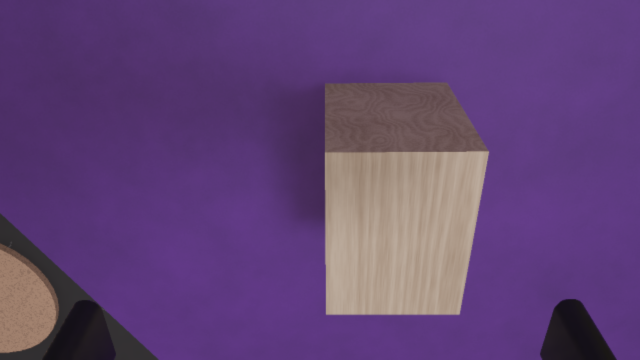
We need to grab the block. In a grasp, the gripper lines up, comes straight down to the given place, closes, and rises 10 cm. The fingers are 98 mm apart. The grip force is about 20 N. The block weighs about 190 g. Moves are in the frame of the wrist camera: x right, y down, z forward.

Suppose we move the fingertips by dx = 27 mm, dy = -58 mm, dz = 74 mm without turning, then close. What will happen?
It slips out as the fingers close.

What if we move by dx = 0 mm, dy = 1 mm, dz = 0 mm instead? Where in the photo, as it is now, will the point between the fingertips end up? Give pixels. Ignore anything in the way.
[326, 329]
